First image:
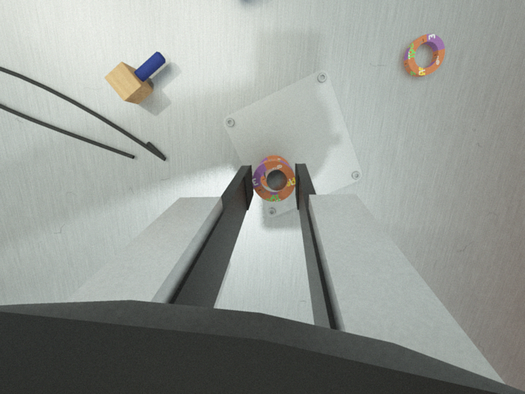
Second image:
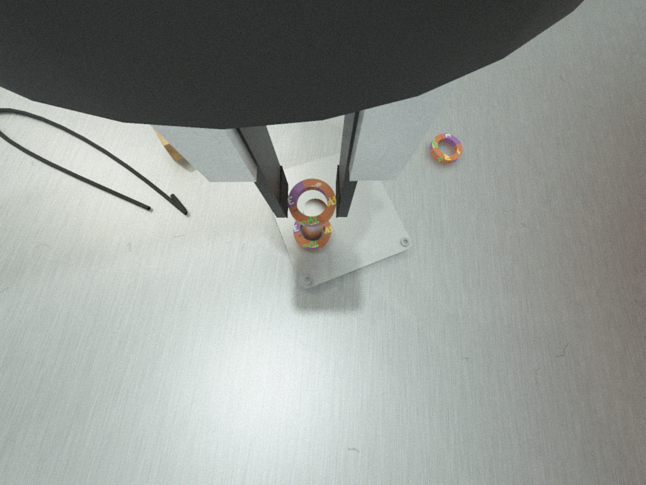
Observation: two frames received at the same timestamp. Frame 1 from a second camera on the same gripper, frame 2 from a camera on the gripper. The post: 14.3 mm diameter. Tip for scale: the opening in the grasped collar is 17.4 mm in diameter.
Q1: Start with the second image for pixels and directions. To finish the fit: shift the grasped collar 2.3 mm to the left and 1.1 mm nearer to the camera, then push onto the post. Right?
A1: No. That move goes the wrong way. Tilt the grasped collar's back end 5 degrees to the right and 8 degrees further from the camera, pivoting on its leading end. Shift the grasped collar 2.3 mm to the right and 1.1 mm nearer to the camera. Then guide it straight on.
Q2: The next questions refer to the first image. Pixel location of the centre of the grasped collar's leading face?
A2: (274, 179)
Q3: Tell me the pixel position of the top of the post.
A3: (277, 180)
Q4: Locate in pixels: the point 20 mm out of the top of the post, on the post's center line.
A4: (279, 186)
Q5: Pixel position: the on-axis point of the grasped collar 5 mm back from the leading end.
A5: (273, 181)
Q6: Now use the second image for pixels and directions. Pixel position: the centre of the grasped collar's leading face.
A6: (312, 204)
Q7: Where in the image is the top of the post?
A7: (315, 209)
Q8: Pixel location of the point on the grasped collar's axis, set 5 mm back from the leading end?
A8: (311, 201)
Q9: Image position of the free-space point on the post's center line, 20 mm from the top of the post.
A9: (318, 193)
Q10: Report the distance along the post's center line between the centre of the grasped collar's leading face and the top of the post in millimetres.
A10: 3.6 mm
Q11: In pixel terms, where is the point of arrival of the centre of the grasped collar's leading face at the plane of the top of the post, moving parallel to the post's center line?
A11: (311, 207)
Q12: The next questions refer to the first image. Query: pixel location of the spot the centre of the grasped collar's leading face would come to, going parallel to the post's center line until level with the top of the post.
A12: (273, 178)
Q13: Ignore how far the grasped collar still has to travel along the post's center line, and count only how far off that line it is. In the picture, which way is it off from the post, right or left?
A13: left
